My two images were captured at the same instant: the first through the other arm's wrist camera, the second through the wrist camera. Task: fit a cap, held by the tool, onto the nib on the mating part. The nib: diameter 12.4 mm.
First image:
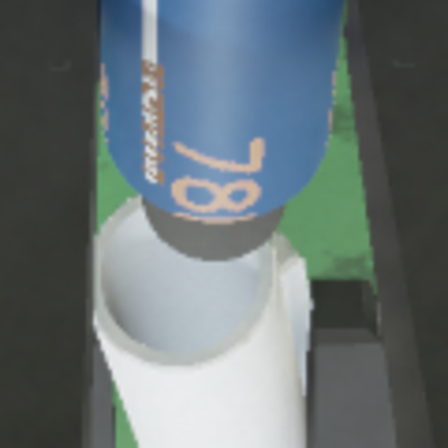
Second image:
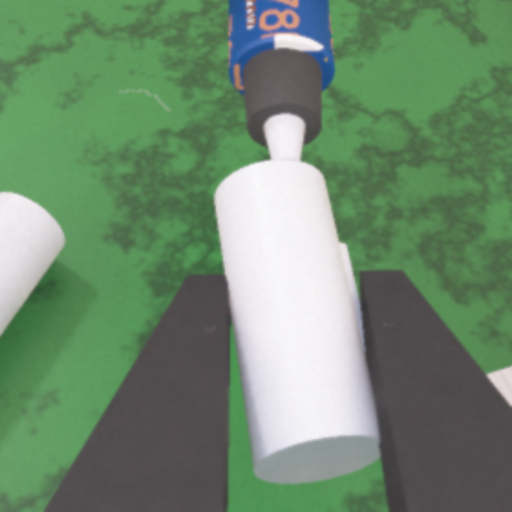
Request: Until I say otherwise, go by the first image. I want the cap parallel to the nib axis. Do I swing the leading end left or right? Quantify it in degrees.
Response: 7° right

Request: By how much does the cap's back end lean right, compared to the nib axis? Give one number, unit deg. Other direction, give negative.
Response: 7

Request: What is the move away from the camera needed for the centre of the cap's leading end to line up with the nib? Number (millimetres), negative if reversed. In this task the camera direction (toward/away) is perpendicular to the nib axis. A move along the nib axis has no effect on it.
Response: 0.6

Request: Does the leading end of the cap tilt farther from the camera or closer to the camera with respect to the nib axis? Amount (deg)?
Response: 3° closer

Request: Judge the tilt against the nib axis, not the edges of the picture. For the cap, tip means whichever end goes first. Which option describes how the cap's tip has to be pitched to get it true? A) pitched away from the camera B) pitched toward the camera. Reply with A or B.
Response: A
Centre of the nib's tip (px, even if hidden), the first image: (211, 238)
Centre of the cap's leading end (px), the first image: (179, 272)
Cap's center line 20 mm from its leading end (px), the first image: (208, 369)
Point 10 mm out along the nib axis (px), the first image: (209, 298)
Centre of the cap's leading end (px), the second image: (269, 190)
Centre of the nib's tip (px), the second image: (286, 165)
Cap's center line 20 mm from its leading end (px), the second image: (294, 321)
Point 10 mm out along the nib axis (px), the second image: (289, 224)
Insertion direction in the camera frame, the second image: [-0.03, -0.73, 0.68]
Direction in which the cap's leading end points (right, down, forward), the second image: [-0.16, -0.76, 0.63]
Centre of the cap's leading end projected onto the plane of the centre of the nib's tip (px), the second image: (268, 164)
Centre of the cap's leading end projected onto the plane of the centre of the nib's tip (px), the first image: (180, 244)

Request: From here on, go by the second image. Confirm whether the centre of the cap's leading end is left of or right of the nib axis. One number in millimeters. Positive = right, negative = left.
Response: -2.5
